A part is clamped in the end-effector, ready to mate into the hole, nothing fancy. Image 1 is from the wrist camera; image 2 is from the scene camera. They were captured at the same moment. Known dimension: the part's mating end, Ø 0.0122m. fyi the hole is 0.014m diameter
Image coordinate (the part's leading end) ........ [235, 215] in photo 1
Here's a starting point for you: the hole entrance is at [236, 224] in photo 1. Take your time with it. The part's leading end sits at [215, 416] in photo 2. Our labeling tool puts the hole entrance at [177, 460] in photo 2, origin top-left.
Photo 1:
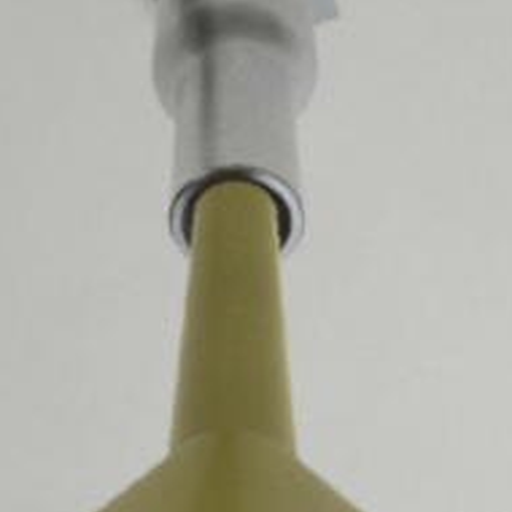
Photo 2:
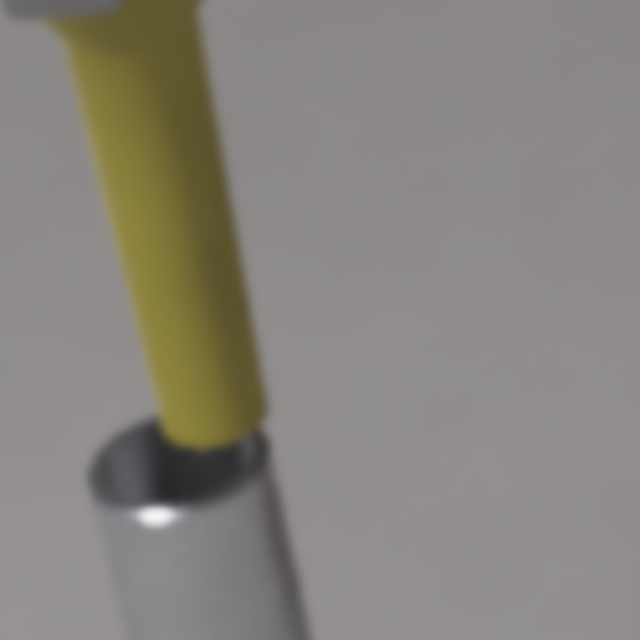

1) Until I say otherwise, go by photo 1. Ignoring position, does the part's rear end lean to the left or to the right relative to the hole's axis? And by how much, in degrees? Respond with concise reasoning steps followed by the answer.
Leading end at [235, 215]
30 mm back along its center line: [233, 389]
If it were straight, that would be at [237, 390]
The difference has a component of 4.0 px to the left
At about 10.08 px/mm, that's 4.0 / 10.08 = 0.4 mm
Its rear end leans asin(0.4 / 30) = 1° that way, so its leading end points to the right
So: 1° left

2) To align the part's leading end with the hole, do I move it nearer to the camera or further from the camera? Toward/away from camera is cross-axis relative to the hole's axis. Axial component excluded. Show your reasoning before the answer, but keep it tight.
Photo 1: leading end at [235, 215], hole at [236, 224]
Photo 2: leading end at [215, 416], hole at [177, 460]
Let g be the gap along the axis, d the offset away from photo 1's camera, and s the offset to the right in photo 1
s ≈ -0.1 mm
In photo 1 it looks -1.0 mm out along the axis: 0.58 g + 0.81 d = -1.0
In photo 2 it looks 3.1 mm out along the axis: 0.84 g + 0.11 d - 0.54 s = 3.1
Solving: g = 4.2 mm, d = -4.2 mm
So: Further
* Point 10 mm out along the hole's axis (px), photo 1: [237, 273]
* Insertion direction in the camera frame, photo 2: [0.14, 0.78, 0.62]
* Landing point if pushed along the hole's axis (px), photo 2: [224, 454]
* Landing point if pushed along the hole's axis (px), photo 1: [235, 195]
